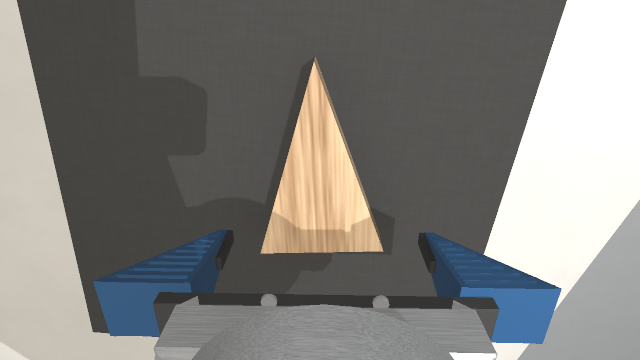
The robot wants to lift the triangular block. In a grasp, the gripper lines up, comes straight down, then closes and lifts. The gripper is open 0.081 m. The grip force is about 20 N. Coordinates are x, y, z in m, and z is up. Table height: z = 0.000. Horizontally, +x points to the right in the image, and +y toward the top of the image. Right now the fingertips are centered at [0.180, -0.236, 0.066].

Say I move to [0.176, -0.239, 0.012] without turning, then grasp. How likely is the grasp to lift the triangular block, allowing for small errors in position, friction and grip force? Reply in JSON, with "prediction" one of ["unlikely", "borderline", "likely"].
{"prediction": "likely"}

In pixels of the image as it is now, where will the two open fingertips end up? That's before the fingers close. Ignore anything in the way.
[249, 188] and [390, 189]

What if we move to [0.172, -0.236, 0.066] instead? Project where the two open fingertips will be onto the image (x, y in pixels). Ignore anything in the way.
[217, 235] and [401, 237]

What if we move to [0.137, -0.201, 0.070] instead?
[114, 165] and [320, 167]
